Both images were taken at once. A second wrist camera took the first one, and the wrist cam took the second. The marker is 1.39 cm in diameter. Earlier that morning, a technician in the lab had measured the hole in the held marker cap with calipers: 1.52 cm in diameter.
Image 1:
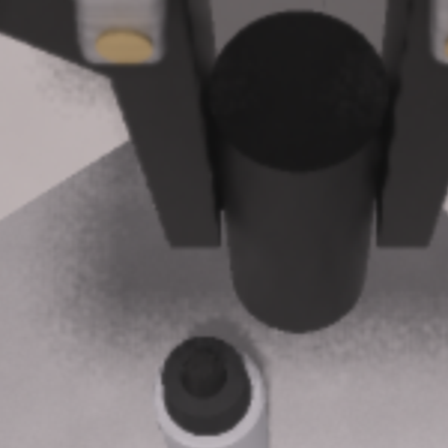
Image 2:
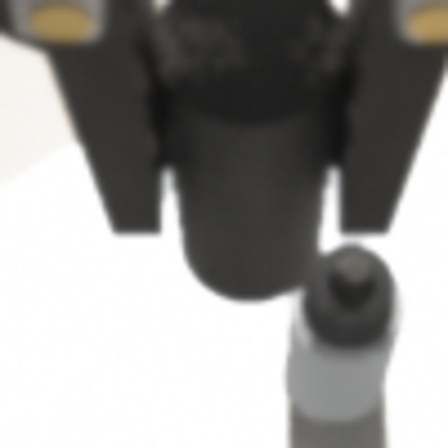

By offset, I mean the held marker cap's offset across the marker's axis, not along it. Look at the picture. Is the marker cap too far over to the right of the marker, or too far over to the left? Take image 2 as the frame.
left

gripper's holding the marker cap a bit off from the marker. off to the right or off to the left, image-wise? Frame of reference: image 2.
to the left

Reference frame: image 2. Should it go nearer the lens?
No

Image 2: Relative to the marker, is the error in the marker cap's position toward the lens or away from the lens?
Toward the lens
